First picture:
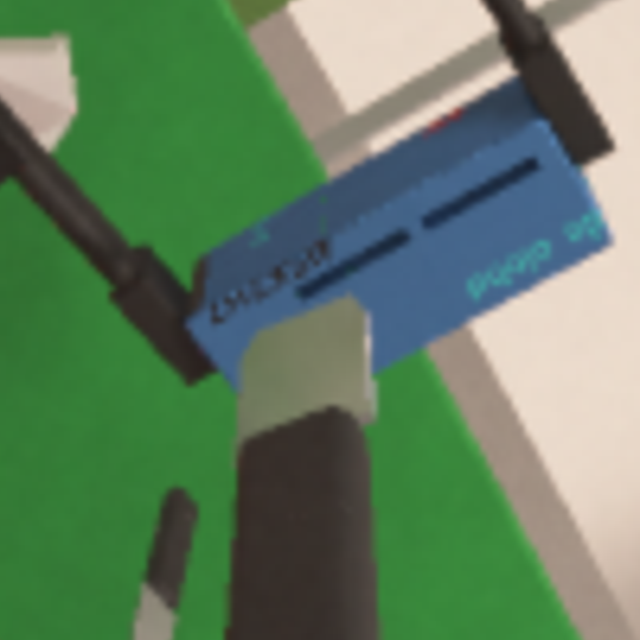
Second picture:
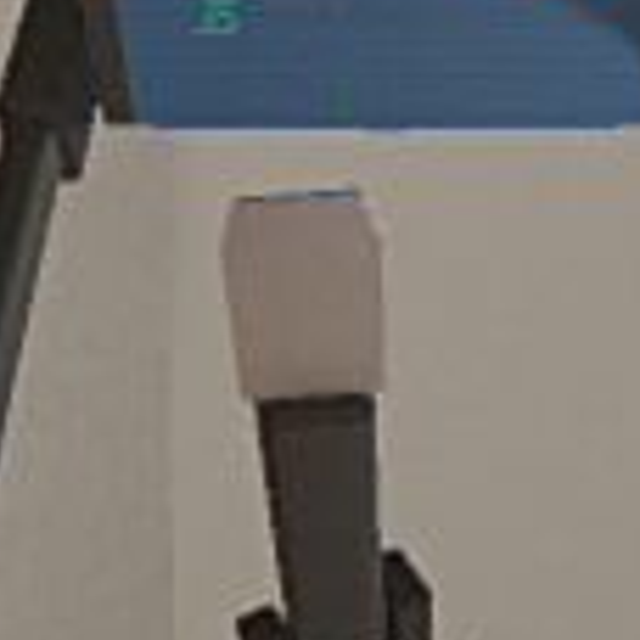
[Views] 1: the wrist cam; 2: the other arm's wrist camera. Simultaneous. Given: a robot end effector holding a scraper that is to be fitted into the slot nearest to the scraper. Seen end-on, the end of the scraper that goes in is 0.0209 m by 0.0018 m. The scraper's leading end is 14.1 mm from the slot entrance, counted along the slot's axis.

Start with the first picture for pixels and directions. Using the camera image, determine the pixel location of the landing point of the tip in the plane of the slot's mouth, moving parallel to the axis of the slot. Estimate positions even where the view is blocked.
(304,278)
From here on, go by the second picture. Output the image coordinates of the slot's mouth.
(357,98)
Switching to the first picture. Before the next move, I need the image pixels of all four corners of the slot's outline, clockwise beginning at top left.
(292,290), (403,227), (412,240), (301,302)
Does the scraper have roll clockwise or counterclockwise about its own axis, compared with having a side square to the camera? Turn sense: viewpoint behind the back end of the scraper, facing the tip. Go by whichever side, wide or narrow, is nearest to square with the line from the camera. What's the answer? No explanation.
counterclockwise
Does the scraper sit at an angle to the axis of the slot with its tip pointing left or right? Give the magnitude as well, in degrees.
0 degrees
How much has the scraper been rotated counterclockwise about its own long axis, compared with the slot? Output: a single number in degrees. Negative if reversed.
-8
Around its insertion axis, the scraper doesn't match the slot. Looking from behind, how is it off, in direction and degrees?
Clockwise by 8°
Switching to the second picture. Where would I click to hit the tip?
(296,195)
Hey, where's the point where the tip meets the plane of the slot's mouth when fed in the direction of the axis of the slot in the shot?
(289,110)
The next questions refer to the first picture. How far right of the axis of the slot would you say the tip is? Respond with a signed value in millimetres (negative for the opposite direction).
-8.0
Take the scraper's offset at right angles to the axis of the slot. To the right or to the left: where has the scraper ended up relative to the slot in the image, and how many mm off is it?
To the left, 8.0 mm
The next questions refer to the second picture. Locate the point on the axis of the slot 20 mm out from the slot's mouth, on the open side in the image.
(362,218)
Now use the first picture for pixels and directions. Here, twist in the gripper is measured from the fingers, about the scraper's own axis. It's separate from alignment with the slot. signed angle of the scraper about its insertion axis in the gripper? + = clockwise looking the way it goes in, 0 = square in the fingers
-23°
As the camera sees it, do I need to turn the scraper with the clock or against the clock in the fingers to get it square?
with
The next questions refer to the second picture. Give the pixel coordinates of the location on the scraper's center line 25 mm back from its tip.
(307,326)
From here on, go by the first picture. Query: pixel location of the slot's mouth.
(352,265)
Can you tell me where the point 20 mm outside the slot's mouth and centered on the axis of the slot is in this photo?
(355,319)
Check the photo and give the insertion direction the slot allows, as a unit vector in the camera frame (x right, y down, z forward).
[0.04, -0.59, 0.81]
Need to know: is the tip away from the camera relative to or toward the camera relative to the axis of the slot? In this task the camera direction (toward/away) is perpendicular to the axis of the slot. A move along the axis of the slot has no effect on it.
away
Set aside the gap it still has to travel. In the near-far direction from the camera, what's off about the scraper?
It's too far from the camera.
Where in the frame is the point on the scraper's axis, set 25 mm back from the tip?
(304,392)
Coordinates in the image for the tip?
(304,315)
